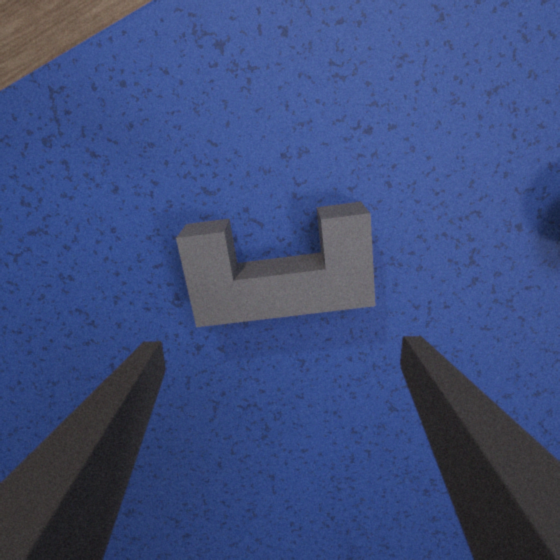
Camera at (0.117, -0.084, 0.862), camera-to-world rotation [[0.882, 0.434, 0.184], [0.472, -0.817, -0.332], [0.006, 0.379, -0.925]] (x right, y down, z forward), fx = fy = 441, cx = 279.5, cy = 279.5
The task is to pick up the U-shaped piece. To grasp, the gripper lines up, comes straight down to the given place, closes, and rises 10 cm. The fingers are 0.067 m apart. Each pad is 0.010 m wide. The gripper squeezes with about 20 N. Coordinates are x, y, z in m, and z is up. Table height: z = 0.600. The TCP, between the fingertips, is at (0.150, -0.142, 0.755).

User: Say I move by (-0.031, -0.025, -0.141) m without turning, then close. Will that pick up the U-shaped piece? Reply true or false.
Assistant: true

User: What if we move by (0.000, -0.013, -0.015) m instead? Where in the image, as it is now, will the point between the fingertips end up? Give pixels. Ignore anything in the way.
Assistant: (263, 357)

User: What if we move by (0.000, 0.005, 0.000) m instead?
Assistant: (291, 338)
